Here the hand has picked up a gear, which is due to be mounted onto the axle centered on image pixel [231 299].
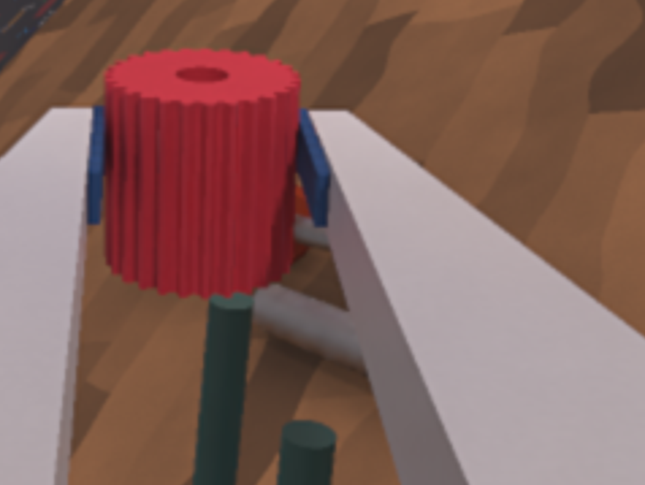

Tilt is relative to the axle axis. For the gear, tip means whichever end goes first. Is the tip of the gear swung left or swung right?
It's swung right.
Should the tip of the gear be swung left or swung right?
It should be swung left.
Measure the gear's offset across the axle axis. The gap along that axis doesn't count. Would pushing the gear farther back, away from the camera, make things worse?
No
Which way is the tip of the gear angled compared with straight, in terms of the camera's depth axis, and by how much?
Away from the camera, 2°
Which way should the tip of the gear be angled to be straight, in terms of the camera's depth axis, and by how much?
Toward the camera, 2°
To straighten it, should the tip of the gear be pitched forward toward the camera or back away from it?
The tip should be pitched forward toward the camera.
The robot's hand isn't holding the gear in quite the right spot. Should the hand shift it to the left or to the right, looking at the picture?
It should shift it to the right.
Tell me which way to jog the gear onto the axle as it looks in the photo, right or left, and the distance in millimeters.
Right, 4.0 millimeters
